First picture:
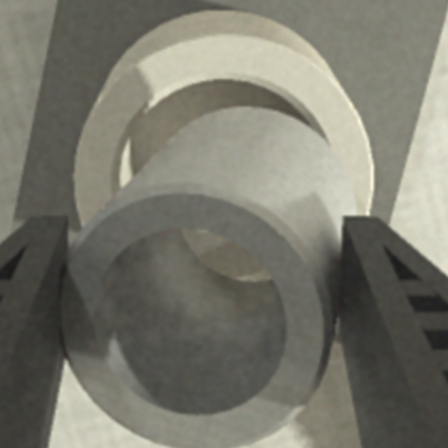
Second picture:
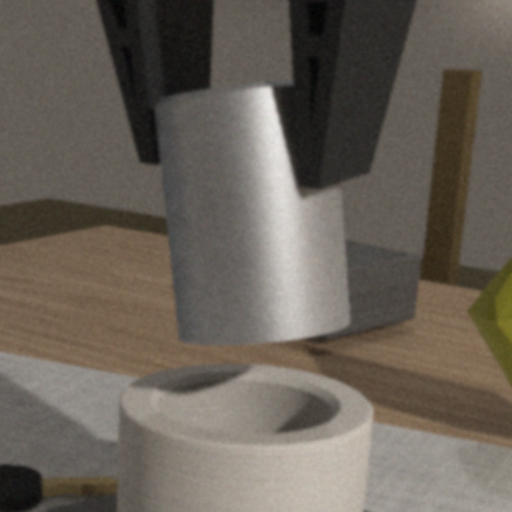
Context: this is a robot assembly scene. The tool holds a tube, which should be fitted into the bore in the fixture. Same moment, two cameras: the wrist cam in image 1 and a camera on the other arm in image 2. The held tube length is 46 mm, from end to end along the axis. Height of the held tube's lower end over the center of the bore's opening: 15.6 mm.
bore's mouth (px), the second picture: (245, 400)
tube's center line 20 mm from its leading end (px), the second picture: (254, 228)
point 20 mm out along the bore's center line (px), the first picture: (225, 218)
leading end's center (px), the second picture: (263, 330)
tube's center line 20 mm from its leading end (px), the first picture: (227, 252)
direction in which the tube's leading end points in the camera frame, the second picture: [0.11, 0.97, 0.21]
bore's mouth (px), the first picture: (223, 183)
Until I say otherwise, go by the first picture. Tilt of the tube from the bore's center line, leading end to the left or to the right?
right
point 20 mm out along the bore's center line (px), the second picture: (250, 305)
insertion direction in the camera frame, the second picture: [-0.02, 0.94, 0.35]
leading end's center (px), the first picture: (248, 211)
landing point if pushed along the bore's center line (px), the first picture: (245, 183)
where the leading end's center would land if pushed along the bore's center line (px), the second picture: (259, 405)
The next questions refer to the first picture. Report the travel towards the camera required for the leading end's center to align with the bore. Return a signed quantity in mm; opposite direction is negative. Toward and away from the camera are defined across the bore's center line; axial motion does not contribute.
0
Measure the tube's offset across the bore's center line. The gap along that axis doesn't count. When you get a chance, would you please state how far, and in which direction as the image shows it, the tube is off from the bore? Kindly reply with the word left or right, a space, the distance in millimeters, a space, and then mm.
right 4 mm
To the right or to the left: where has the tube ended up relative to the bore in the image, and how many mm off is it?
To the right, 4 mm
